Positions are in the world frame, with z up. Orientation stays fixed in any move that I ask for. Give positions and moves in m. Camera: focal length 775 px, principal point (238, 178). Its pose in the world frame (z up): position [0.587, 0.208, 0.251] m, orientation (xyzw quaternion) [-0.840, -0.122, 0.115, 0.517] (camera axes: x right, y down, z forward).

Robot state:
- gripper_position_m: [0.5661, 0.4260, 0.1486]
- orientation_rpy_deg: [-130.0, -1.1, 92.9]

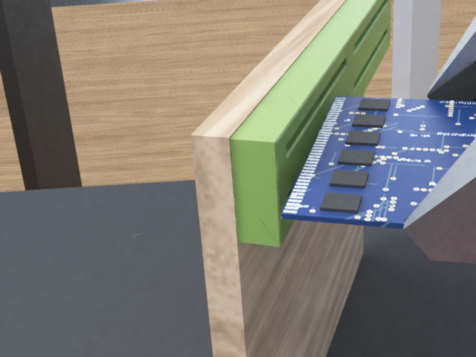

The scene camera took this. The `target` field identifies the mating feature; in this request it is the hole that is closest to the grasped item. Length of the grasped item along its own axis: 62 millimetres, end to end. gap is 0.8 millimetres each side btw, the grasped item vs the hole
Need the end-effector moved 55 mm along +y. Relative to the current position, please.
[0.0000, 0.0550, 0.0000]
